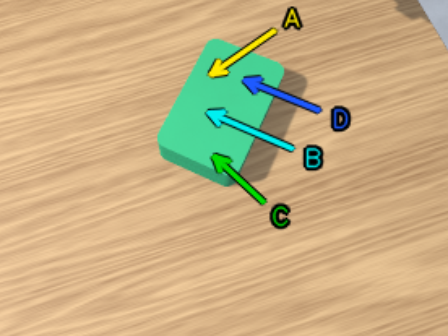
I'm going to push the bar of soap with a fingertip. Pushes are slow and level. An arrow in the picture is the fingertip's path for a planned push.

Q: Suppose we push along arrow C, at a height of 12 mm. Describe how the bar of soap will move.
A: It slides, and turns clockwise by about 20° (seen from above).
